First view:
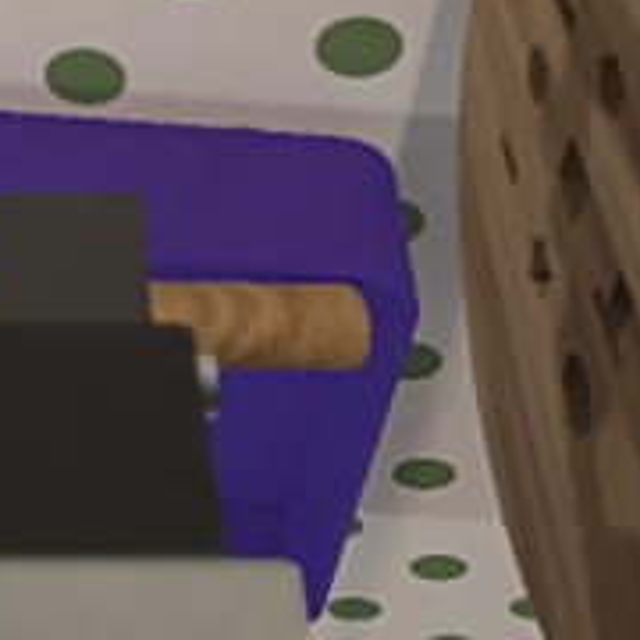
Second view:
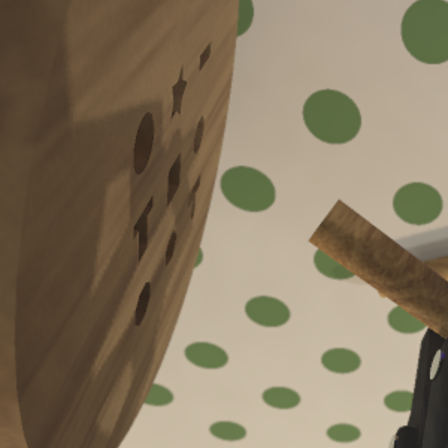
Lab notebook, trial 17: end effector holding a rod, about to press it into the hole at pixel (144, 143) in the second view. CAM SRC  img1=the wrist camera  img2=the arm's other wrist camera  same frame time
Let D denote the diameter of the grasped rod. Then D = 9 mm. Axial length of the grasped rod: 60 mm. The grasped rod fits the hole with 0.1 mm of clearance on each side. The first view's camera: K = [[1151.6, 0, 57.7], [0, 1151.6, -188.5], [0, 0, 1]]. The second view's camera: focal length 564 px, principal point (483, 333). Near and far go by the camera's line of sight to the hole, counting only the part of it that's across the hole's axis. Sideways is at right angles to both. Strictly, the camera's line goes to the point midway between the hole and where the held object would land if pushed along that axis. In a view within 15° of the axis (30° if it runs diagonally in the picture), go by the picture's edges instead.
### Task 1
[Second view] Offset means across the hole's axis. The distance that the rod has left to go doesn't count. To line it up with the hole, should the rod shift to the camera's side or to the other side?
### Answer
the camera's side
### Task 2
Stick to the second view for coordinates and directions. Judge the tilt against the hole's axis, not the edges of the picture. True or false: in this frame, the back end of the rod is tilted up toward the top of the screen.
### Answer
False
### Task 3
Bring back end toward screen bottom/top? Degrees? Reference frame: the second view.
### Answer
Toward screen top, 22°
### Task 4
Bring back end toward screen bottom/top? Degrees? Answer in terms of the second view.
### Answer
Toward screen top, 22°
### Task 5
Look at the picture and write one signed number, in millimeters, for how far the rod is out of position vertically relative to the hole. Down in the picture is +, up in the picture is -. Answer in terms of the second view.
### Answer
+4 mm
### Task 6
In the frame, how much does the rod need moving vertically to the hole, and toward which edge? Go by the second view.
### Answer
4 mm, toward the top edge
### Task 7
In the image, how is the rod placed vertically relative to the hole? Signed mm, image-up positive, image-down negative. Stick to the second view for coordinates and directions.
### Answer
-4 mm
